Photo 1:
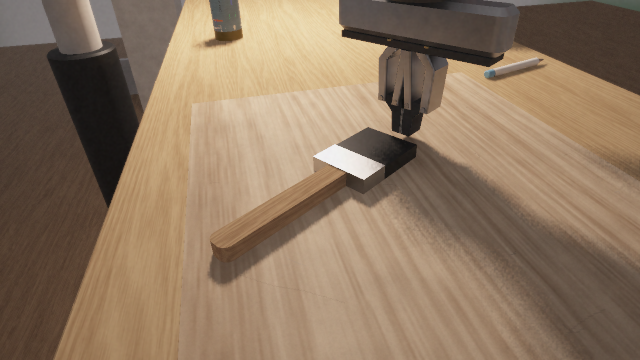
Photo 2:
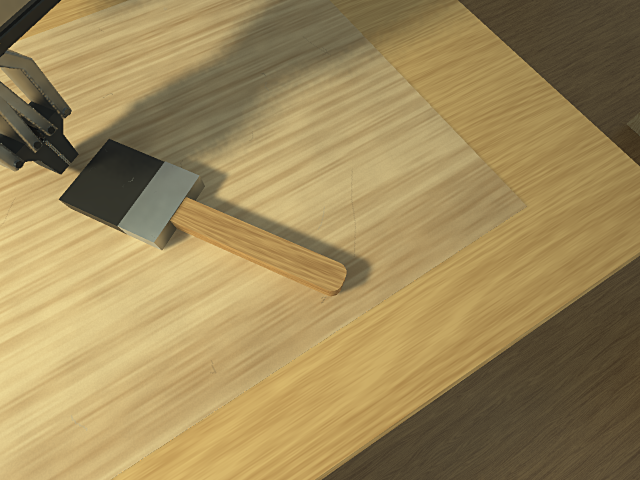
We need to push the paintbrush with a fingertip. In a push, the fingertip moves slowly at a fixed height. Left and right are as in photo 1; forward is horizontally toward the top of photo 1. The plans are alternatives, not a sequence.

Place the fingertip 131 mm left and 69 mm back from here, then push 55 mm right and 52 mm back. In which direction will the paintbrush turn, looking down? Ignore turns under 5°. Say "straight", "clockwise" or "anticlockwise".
anticlockwise

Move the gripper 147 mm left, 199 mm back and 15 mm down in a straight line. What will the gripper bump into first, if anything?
The paintbrush

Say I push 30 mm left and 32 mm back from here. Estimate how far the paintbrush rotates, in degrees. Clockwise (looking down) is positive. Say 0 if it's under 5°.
0

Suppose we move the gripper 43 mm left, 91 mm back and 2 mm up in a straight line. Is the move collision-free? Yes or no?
No

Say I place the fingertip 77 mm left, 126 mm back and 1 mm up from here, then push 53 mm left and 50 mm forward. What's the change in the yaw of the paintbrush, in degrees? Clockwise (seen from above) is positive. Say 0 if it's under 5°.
37

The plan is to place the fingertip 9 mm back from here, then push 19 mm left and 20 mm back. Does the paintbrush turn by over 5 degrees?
No.

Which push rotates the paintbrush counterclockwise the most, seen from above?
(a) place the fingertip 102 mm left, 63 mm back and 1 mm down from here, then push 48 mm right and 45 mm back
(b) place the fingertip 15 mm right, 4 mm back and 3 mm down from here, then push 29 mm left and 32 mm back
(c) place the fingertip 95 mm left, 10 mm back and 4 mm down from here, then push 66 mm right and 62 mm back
(a)

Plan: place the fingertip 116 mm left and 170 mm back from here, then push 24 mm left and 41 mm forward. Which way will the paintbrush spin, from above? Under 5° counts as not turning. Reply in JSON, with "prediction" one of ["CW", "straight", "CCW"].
{"prediction": "CW"}

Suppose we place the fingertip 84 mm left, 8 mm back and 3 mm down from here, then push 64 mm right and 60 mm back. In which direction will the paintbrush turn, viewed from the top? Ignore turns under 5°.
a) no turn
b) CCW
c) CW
c
